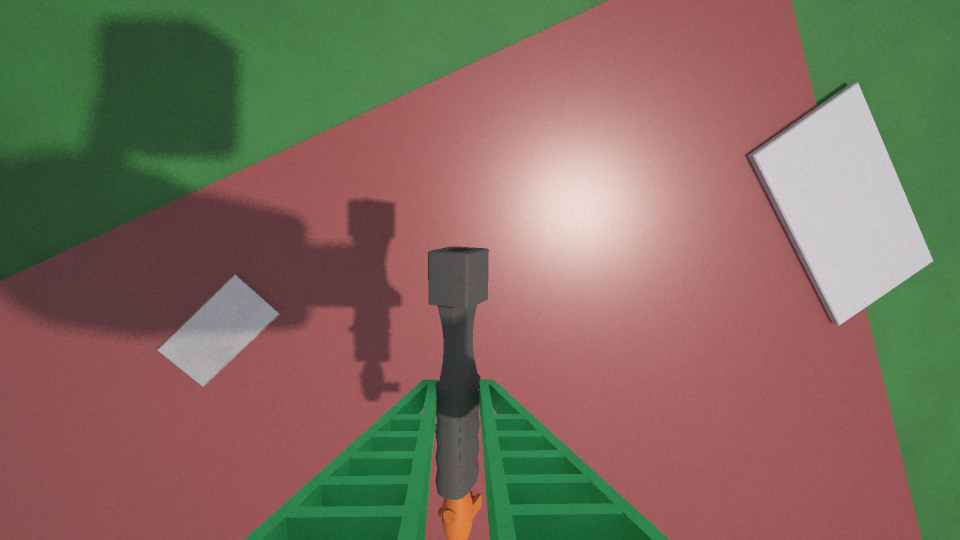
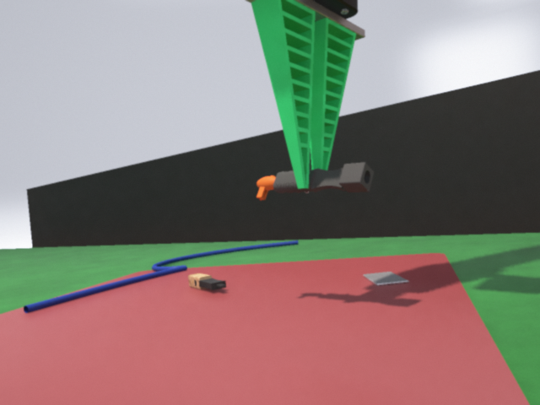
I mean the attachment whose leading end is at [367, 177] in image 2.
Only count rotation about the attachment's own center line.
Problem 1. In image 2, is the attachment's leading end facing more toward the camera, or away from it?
Toward
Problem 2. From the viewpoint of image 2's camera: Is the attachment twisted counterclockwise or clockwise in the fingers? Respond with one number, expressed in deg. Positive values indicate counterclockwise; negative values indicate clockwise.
-27
